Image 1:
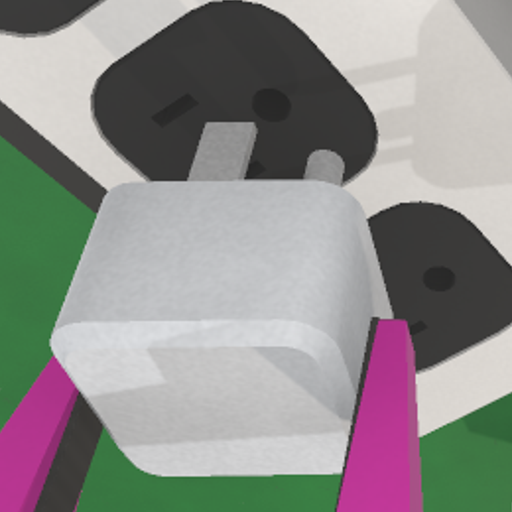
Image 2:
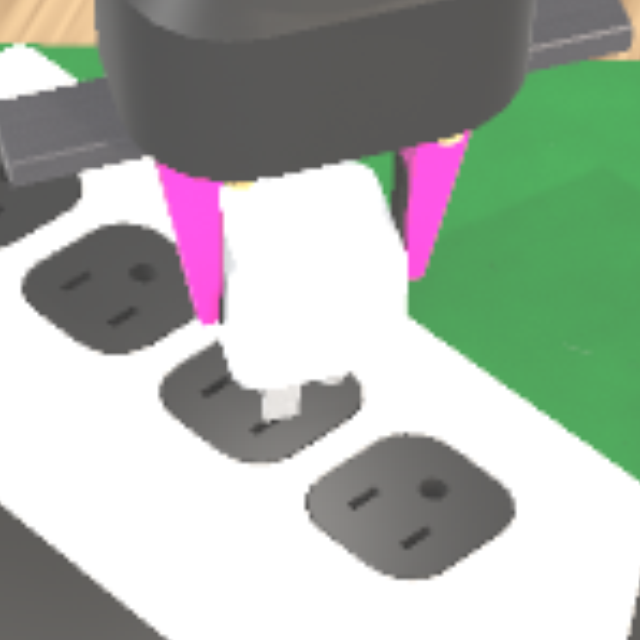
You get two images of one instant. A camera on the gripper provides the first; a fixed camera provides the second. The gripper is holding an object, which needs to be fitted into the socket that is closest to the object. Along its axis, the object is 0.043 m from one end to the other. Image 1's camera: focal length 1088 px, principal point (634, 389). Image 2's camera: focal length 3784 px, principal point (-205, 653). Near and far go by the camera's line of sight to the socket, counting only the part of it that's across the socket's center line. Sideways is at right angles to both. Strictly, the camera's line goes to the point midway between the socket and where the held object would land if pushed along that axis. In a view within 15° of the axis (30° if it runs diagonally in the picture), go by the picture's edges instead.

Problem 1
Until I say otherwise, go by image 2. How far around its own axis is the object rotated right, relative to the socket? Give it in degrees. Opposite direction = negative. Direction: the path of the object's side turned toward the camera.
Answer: -29
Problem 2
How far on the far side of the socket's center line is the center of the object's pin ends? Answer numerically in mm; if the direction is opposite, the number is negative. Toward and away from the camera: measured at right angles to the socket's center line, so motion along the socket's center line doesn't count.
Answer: -1.1
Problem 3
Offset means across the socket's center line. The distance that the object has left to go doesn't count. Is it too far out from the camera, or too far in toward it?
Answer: Too far in toward the camera, 1.1 mm.
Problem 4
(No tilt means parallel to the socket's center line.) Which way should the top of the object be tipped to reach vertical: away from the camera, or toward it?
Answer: away
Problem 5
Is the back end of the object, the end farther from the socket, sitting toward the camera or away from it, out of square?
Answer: Toward the camera
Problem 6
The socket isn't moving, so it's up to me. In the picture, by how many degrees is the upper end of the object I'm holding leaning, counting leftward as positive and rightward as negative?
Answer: 3°
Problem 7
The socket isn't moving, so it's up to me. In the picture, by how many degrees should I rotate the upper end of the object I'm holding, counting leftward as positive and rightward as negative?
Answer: -3°
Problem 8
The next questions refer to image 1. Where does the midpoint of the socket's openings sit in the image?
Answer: (238, 126)
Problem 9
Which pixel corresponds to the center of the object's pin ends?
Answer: (283, 161)
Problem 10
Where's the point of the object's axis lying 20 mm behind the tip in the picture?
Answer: (256, 269)
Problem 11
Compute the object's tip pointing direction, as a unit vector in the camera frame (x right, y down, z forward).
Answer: [-0.02, -0.81, 0.59]
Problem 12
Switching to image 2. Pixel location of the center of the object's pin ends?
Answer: (298, 383)
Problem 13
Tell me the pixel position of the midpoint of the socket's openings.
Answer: (261, 392)
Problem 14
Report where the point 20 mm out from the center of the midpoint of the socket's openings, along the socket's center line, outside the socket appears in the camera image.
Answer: (270, 310)
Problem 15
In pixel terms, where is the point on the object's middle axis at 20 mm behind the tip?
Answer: (302, 312)
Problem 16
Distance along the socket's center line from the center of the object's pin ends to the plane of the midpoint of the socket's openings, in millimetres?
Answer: 4.2 mm
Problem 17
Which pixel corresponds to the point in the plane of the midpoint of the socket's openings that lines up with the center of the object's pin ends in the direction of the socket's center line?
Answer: (296, 400)
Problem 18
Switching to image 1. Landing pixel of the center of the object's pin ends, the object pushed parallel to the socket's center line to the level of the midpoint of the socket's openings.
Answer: (287, 143)
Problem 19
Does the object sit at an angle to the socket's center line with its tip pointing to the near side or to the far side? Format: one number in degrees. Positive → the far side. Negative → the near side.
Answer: -9
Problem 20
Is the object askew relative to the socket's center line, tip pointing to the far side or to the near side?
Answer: Near side
